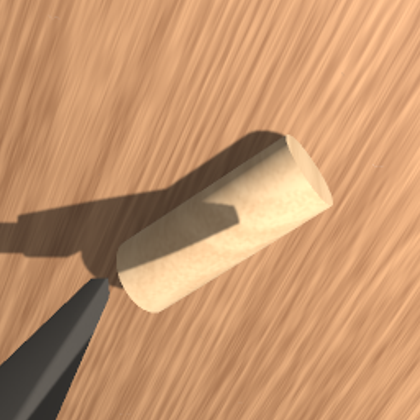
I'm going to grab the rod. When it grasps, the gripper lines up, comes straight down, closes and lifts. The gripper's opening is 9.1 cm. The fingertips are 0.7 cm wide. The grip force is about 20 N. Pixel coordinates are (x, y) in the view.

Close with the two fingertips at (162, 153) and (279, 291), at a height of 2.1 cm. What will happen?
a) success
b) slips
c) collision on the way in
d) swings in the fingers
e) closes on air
a
